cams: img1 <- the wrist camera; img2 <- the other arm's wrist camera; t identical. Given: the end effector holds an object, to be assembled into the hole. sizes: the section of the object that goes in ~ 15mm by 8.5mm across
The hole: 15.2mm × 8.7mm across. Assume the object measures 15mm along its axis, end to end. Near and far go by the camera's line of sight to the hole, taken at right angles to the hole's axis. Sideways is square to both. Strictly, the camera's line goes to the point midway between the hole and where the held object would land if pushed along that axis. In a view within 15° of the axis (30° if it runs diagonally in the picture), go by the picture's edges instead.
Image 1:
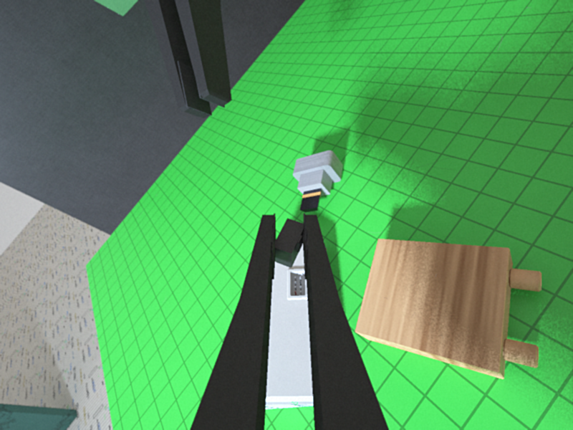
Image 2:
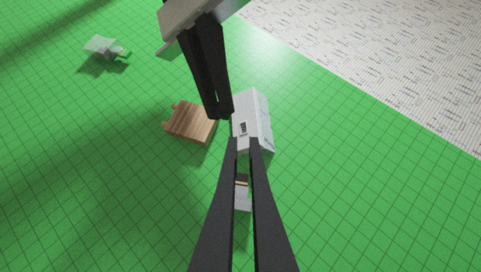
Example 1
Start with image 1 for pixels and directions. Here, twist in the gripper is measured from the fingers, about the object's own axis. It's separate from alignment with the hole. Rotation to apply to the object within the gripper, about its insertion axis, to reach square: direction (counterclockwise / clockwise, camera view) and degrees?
counterclockwise, 22.9°
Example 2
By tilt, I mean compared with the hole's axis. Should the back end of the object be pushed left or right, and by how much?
Left, 5.3°
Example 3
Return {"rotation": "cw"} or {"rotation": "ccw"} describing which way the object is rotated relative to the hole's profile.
{"rotation": "cw"}
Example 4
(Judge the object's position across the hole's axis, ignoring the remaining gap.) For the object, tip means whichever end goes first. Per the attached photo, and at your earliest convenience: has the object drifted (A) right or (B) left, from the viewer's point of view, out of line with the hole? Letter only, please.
B
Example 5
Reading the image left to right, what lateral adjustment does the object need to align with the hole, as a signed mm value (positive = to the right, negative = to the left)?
+1 mm
